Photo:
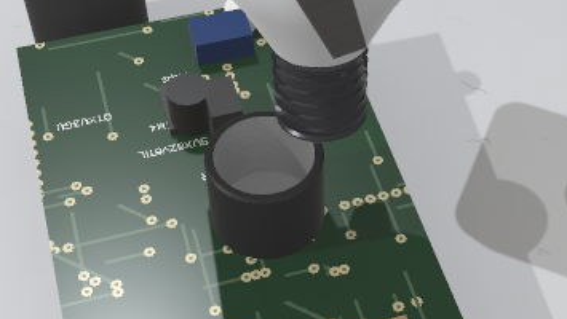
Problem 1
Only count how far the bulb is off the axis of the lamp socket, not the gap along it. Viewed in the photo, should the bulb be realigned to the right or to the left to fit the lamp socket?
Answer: Left

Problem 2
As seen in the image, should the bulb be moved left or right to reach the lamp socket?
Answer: Left

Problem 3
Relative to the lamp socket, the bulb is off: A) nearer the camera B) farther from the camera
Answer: B

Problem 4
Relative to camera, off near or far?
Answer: Far

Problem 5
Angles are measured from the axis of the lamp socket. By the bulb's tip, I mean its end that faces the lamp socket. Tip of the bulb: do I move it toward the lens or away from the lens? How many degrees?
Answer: Away from the lens, 10°

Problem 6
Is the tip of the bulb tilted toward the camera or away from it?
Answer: toward
